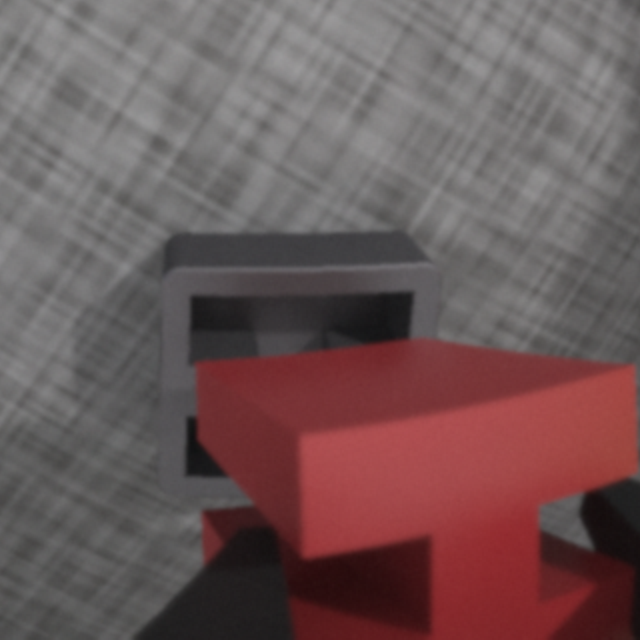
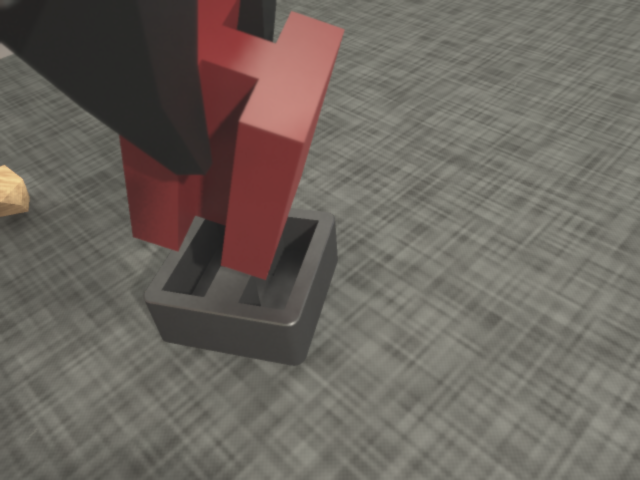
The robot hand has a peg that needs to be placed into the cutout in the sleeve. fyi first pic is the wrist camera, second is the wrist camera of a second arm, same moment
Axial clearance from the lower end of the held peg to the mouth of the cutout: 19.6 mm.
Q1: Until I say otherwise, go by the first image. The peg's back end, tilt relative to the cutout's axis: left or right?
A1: right
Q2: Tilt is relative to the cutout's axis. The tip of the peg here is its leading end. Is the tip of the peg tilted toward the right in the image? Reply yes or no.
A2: no
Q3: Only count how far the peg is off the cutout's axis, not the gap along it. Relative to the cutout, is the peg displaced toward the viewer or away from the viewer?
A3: Away from the viewer
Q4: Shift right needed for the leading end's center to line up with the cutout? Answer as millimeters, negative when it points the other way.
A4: -0.3
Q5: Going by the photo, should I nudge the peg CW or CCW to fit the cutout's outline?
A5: Nudge it 2° CW.
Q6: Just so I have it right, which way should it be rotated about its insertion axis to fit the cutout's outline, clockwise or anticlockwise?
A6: Clockwise
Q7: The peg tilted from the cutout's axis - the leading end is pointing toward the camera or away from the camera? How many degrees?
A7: away, 17°
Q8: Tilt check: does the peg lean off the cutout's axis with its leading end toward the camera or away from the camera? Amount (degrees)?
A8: away, 17°
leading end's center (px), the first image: (318, 462)
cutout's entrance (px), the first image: (297, 391)
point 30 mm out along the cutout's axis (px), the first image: (322, 485)
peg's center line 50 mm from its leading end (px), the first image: (467, 559)
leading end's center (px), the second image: (222, 206)
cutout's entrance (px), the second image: (244, 253)
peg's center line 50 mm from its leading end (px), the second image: (238, 67)
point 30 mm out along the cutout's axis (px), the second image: (225, 175)
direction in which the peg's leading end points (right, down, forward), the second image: [-0.21, 0.53, 0.82]
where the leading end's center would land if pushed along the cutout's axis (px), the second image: (235, 254)
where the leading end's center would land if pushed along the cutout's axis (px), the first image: (302, 403)
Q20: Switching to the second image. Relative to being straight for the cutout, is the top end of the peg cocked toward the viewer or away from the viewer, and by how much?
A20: Toward the viewer, 18°
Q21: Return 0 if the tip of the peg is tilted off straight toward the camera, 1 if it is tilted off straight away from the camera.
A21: 1
